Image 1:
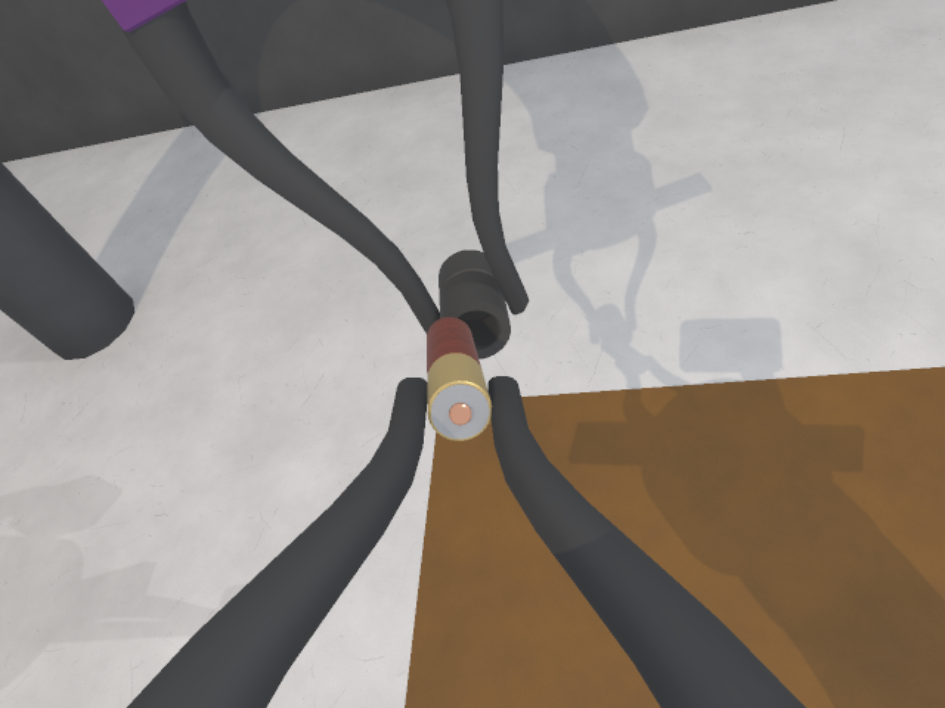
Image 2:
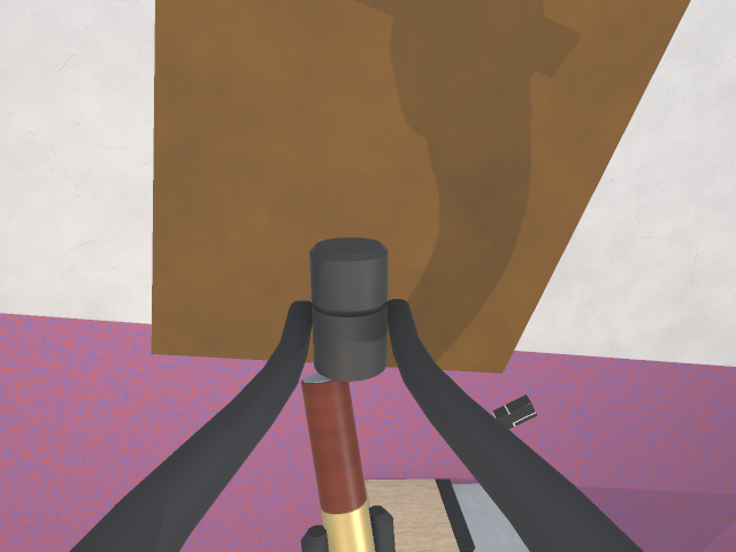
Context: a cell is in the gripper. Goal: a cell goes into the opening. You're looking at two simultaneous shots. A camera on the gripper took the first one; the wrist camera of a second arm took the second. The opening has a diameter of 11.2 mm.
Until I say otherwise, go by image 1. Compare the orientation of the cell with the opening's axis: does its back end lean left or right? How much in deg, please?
right, 2°

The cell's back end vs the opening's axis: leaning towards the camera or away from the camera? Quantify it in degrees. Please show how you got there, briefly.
If it were straight, the cell would be seen about 35° from end-on
It's seen about 16° from end-on
Its back end leans 35 - 16 = 19° towards the camera, so its tip points away from the camera
=> towards, 19°
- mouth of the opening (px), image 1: [476, 331]
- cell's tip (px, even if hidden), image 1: [449, 338]
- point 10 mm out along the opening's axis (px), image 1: [479, 357]
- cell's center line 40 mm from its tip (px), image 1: [458, 403]
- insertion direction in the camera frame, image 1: [-0.06, -0.60, 0.80]
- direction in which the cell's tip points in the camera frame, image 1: [-0.07, -0.30, 0.95]
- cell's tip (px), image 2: [324, 376]
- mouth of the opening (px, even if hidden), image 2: [350, 362]
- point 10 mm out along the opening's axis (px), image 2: [350, 401]
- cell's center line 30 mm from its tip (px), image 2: [344, 508]
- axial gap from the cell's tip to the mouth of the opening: 2.0 mm
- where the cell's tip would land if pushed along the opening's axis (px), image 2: [323, 368]
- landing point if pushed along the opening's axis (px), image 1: [449, 333]
